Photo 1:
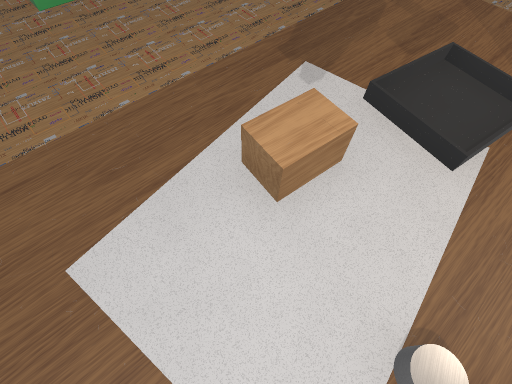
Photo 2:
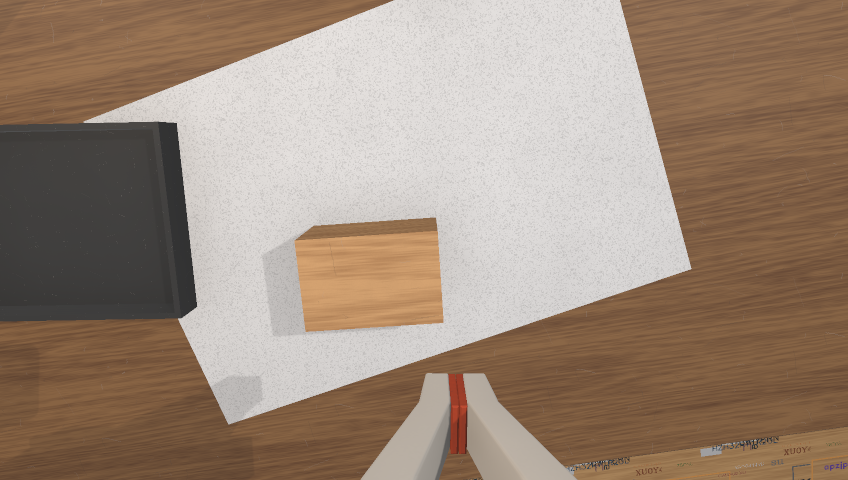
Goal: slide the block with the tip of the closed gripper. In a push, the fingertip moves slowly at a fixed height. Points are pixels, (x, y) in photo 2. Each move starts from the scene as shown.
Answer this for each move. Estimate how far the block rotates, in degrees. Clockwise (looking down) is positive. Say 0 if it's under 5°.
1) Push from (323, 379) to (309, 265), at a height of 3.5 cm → 40
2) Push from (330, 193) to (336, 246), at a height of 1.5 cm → -12
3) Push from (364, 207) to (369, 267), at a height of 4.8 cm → 0
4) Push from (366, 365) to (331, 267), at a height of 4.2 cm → 39
